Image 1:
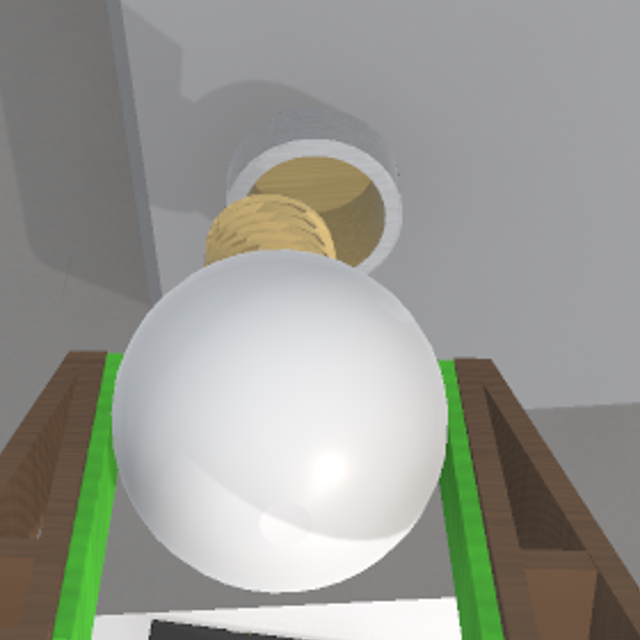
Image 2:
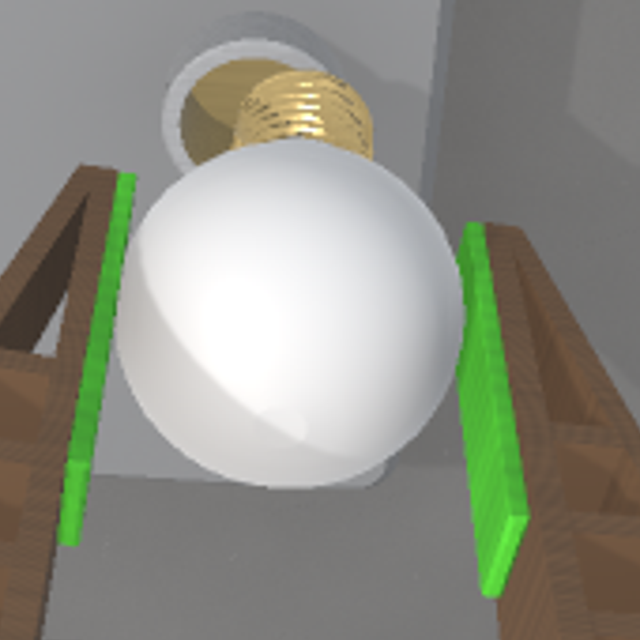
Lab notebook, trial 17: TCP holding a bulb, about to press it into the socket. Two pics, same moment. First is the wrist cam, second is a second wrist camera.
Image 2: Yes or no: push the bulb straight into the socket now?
No. Tilt the bulb's back end 3 degrees right and 4 degrees towards the camera, pivoting on its leading end. Shift the bulb 0.5 cm left and 0.1 cm away from the camera. Then push it straight in.
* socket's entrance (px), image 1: (313, 218)
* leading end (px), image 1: (268, 248)
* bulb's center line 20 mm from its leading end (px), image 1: (275, 348)
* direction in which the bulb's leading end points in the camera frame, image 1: [-0.02, -0.41, 0.91]
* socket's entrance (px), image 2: (254, 126)
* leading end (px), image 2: (304, 125)
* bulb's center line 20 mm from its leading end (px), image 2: (295, 238)
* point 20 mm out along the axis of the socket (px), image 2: (251, 224)
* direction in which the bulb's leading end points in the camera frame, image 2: [0.06, -0.42, 0.90]
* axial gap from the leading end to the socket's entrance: 0.3 cm
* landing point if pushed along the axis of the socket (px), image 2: (304, 114)
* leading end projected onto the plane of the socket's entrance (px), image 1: (269, 235)
